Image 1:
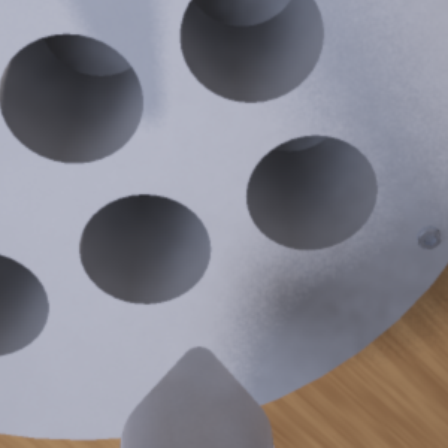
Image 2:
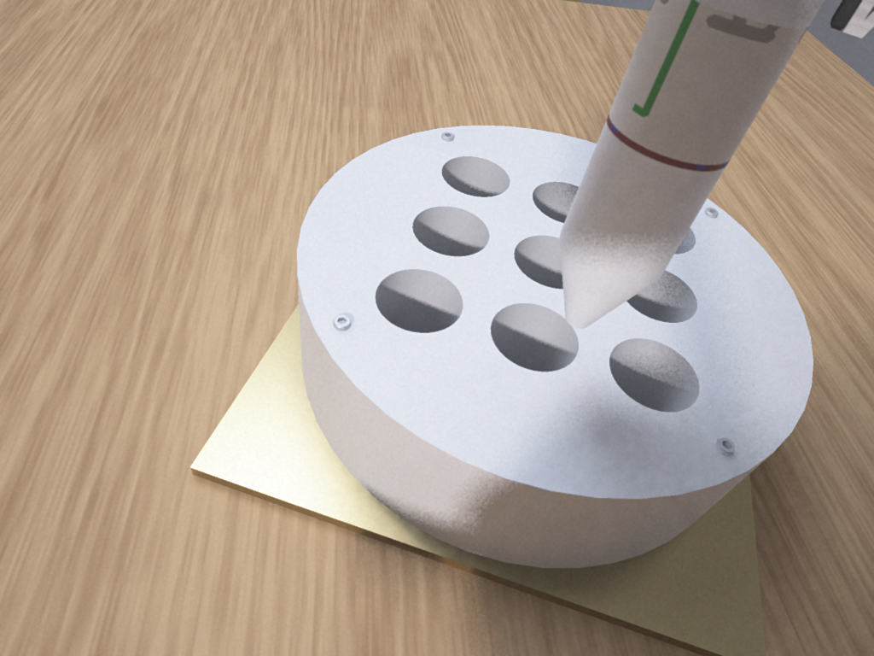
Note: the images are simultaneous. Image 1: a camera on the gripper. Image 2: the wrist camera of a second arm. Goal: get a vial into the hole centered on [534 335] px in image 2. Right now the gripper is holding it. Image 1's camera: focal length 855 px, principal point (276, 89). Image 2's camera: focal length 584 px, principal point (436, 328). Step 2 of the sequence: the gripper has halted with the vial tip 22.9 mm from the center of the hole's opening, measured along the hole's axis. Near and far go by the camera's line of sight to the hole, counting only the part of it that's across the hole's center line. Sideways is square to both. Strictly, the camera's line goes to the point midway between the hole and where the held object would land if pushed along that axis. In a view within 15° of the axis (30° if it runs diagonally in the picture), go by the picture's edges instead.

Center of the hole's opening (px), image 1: (145, 250)
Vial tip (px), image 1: (198, 360)
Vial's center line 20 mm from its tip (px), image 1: (197, 434)
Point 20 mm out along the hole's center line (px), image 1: (139, 312)
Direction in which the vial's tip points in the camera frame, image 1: [-0.08, -0.31, 0.95]
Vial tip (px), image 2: (576, 320)
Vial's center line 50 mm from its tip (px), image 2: (667, 137)
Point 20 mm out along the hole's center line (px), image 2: (554, 288)
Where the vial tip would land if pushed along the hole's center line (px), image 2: (551, 374)
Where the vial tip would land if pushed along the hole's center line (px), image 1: (199, 286)

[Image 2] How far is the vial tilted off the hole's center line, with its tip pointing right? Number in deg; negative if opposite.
-1

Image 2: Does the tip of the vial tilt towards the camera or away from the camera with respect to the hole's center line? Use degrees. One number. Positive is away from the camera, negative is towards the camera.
-5

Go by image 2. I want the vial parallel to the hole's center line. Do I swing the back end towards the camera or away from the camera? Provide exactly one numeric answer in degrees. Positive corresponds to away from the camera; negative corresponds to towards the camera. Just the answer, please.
-5

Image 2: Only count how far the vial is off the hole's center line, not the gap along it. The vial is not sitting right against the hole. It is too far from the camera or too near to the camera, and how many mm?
Too near to the camera, by 11.4 mm.

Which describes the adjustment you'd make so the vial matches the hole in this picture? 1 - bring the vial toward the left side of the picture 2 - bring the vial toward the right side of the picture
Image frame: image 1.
1
